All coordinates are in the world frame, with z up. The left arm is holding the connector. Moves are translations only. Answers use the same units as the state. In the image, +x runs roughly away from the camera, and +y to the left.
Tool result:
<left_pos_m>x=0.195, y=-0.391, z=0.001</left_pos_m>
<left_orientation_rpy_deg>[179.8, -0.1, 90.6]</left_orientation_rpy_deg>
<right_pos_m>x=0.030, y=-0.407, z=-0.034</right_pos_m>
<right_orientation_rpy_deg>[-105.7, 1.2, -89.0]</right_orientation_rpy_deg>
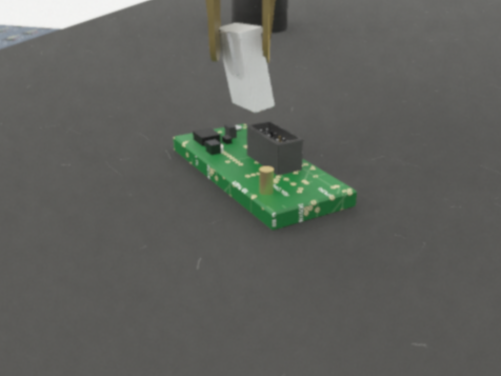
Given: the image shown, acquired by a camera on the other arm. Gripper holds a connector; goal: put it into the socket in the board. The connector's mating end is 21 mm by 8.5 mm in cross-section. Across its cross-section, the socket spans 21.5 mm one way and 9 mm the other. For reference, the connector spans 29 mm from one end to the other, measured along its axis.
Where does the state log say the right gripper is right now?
x=0.030, y=-0.407, z=-0.034
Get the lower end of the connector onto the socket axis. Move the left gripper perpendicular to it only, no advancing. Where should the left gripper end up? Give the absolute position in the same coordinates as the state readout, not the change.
x=0.190, y=-0.399, z=0.001
